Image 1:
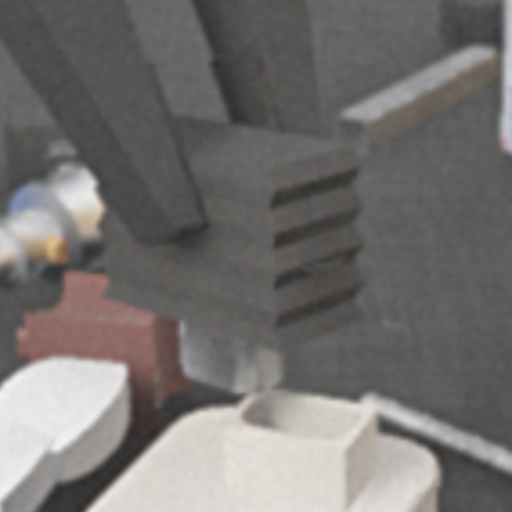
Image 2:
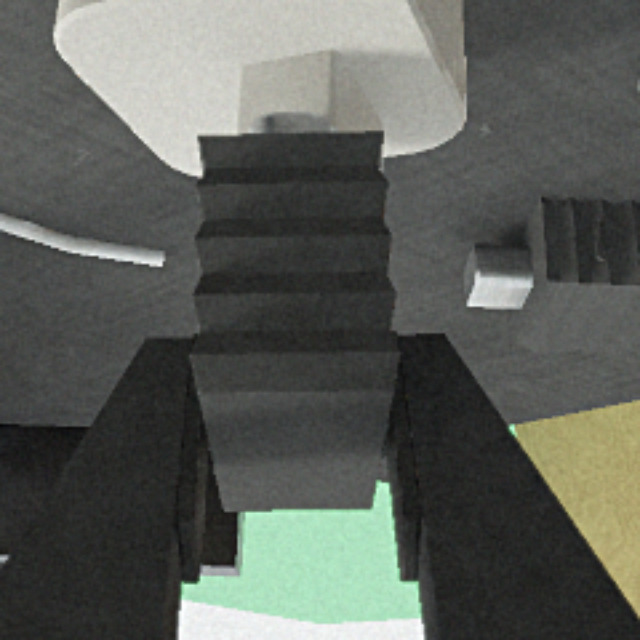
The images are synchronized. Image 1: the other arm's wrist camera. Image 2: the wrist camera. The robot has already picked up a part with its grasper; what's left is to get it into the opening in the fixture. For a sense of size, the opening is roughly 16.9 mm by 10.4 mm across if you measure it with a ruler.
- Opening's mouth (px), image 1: (300, 416)
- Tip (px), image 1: (232, 376)
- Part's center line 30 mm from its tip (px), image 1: (222, 178)
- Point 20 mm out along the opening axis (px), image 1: (297, 290)
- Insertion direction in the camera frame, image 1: [0.02, 0.88, 0.48]
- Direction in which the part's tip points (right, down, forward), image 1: [0.03, 0.92, 0.39]
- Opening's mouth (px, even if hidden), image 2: (310, 171)
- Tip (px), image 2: (290, 149)
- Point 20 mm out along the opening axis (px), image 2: (305, 324)
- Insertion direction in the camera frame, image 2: [0.06, -0.88, 0.46]
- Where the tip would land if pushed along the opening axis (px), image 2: (292, 122)
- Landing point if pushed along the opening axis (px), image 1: (233, 397)

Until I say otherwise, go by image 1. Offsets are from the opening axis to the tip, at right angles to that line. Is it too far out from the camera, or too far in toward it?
Too far out from the camera, 6.6 mm.

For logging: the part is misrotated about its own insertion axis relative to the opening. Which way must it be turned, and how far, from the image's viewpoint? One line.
counterclockwise 20 degrees

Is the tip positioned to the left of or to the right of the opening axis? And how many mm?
Left, 9.6 mm

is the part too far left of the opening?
yes

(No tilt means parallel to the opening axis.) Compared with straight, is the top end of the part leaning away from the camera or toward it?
Away

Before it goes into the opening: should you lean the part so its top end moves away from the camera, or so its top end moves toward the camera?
toward
